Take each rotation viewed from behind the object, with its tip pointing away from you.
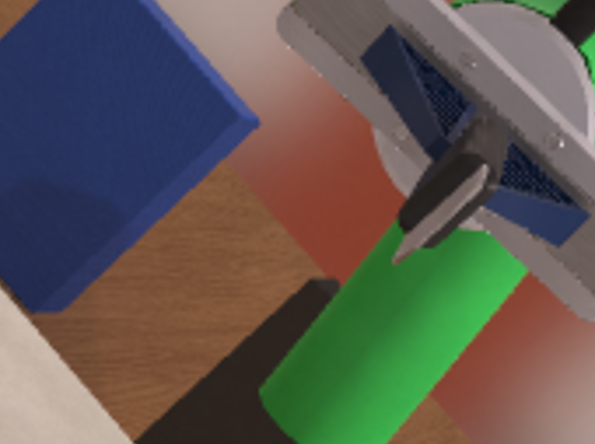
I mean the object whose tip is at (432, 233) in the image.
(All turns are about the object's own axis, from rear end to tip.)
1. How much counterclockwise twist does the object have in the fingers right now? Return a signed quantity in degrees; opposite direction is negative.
+4
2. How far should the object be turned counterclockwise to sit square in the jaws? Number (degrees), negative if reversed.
-4
